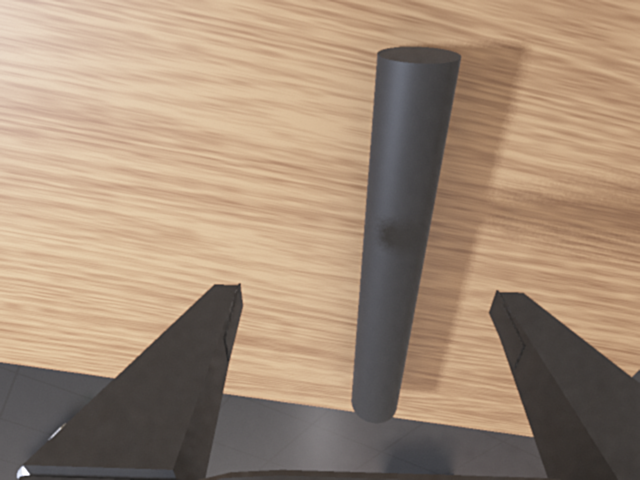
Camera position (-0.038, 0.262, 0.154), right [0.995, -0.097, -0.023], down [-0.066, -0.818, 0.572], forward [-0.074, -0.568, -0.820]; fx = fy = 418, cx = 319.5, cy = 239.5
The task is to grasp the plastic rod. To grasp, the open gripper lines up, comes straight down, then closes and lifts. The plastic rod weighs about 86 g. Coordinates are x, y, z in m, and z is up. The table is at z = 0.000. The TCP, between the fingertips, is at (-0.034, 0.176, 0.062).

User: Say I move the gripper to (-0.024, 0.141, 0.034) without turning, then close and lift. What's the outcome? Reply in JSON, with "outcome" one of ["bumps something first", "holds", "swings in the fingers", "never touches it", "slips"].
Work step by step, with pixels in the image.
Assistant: Open fingertips: (298, 310) and (485, 315)
Their height above the table: 0.034 m
Way in: clear.
Between the pads: nothing. They close 0.008 m short of it.
Answer: {"outcome": "never touches it"}
